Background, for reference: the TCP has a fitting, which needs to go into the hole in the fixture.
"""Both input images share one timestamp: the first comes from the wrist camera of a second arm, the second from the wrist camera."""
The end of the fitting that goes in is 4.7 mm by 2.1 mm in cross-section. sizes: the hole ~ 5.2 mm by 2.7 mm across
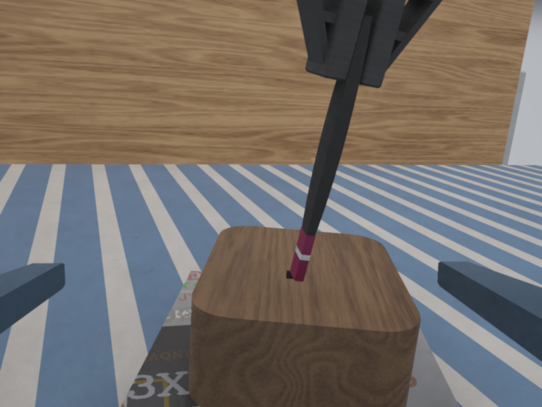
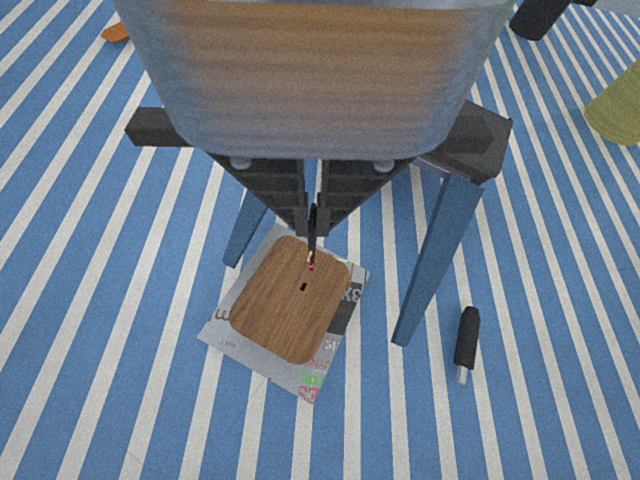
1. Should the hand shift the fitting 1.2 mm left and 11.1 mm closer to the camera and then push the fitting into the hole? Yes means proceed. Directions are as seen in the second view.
No. Tilt the fitting's rear end 8 degrees right and 5 degrees closer to the camera, pivoting on its tip. Twist it 14 degrees clockwise, as seen from its rear end. Then make that move, and slide it straight in.

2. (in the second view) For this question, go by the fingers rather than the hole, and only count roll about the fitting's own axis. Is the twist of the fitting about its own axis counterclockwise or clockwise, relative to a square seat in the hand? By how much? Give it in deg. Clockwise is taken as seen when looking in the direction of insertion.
Can't tell exactly from this view: somewhere between 29 degrees clockwise and 0 degrees. A closer look or another angle would help.
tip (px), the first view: (296, 276)
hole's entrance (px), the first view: (291, 274)
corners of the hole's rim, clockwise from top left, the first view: (286, 270), (296, 271), (296, 279), (286, 278)
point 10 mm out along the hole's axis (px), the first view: (294, 237)
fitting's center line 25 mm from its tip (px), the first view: (323, 174)
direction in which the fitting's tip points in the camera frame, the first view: [-0.21, 0.92, 0.32]
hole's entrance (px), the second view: (303, 286)
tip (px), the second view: (312, 267)
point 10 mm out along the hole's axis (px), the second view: (305, 282)
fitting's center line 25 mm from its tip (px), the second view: (312, 246)
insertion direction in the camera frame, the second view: [-0.14, 0.42, 0.90]
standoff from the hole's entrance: 4.5 mm
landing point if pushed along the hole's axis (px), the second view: (311, 269)
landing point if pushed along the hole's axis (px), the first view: (294, 294)

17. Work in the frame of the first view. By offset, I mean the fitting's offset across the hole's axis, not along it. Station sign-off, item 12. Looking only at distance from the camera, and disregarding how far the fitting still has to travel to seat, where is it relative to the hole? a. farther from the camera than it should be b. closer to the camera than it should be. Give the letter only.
b

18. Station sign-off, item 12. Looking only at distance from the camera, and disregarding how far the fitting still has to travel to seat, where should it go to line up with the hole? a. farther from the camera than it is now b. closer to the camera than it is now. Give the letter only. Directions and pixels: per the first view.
a

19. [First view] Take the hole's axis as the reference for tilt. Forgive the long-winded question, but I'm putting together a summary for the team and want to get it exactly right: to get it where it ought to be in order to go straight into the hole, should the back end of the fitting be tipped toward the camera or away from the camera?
Away

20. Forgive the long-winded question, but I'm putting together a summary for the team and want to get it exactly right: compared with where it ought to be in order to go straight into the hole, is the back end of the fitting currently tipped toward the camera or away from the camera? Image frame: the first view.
Toward
